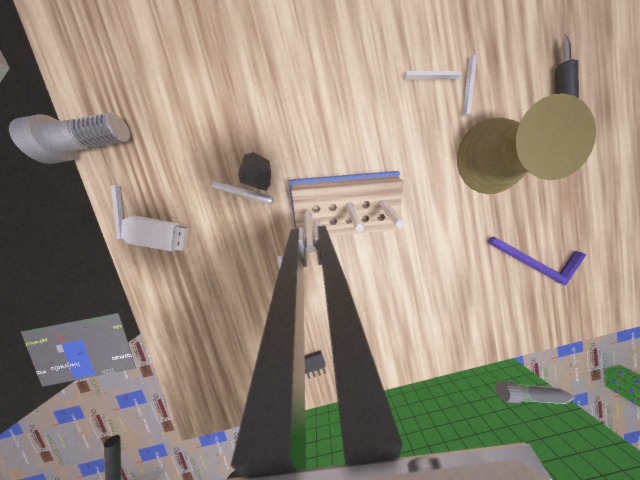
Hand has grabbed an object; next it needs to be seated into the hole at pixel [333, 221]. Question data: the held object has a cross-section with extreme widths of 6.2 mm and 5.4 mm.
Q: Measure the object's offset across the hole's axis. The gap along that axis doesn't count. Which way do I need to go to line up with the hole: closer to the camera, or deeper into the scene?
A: Deeper into the scene.

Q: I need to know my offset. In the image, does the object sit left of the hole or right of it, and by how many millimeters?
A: Left of it, 17.4 mm

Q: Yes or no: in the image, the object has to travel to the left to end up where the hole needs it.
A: No

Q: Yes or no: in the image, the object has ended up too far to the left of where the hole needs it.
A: Yes
